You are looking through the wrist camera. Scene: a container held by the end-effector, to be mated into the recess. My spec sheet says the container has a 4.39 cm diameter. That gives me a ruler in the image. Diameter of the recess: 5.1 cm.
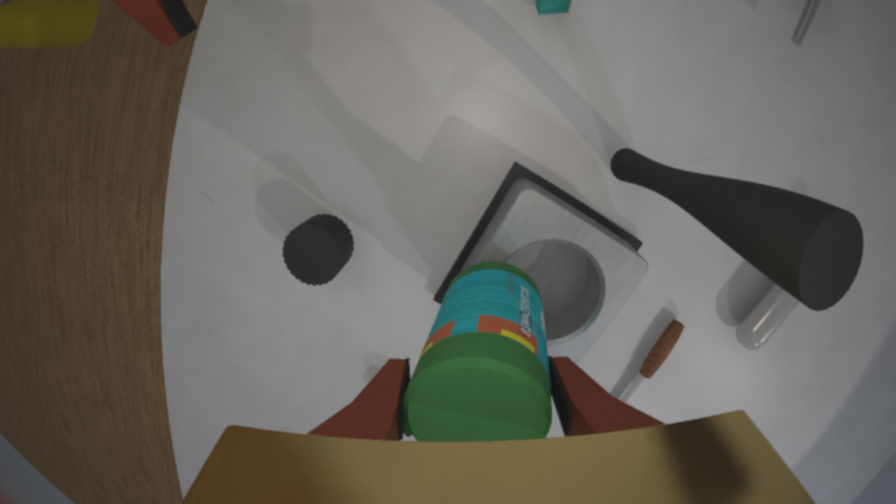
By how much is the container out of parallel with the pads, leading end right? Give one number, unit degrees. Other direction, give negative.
9.3
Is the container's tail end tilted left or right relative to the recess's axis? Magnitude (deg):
Left, 4.8°
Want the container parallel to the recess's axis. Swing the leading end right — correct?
No
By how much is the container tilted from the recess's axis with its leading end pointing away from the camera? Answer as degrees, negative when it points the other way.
1.4
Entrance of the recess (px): (548, 295)
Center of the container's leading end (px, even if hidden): (493, 305)
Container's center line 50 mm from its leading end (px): (484, 369)
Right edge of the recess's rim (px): (601, 284)
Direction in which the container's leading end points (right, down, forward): [0.16, -0.32, 0.93]
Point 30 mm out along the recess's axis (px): (559, 328)
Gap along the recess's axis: 4.4 mm
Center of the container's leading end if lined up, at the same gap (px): (550, 300)
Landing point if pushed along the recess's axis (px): (493, 301)
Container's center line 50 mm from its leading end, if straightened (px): (496, 370)
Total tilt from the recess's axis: 5.0°
